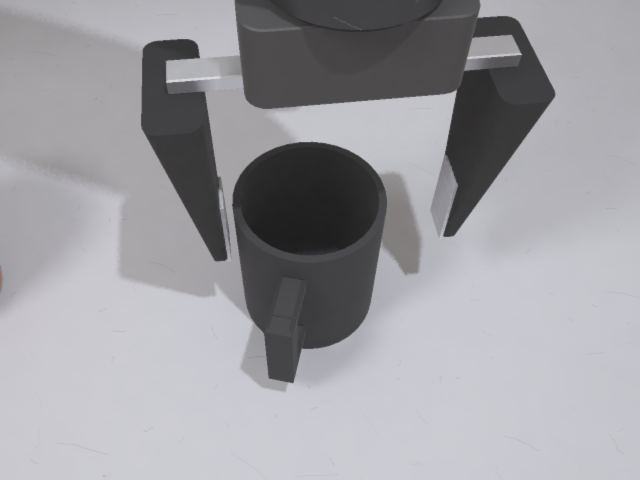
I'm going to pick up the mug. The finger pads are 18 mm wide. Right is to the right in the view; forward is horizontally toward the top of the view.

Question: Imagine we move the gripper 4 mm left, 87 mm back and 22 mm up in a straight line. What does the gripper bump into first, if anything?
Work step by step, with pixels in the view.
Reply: Path of the gripper's tip: (334, 235) to (329, 391)
Height above the table: 57 mm to 78 mm
Nothing is in the way.
Answer: Nothing
